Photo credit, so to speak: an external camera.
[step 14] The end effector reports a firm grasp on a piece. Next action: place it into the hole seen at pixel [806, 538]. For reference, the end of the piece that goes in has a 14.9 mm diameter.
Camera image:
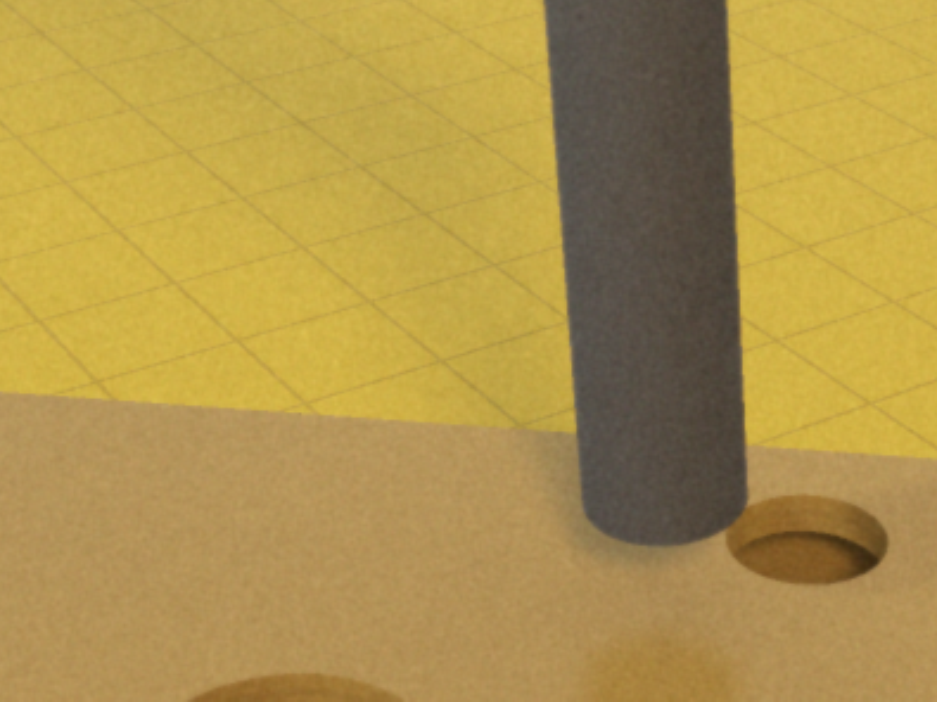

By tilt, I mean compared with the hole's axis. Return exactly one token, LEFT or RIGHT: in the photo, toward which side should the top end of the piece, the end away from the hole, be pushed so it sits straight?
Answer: RIGHT
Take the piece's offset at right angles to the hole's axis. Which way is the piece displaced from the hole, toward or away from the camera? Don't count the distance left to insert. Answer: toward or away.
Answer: toward
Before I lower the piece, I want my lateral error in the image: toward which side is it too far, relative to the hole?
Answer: The left.
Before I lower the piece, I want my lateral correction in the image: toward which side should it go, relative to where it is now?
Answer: The right.
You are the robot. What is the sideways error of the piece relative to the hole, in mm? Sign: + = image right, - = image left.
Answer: -13.0 mm
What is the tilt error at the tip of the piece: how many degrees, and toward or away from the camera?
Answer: 2° away from the camera
